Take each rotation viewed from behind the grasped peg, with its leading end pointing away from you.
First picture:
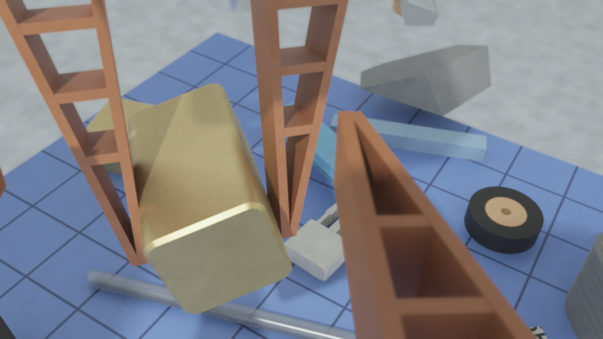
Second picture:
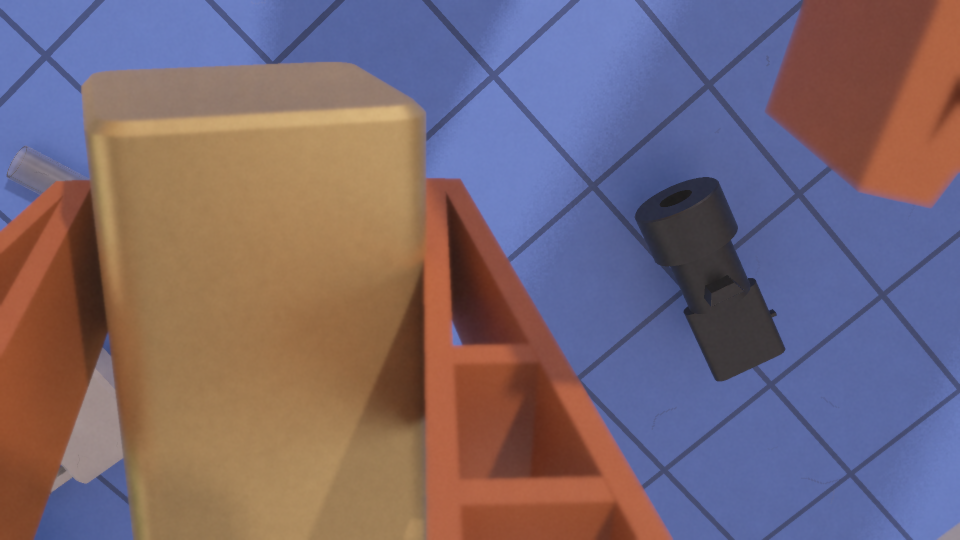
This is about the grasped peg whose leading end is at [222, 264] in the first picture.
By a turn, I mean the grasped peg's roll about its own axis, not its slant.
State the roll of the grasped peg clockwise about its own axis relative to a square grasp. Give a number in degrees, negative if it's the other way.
18
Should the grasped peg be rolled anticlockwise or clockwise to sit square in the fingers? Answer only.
anticlockwise
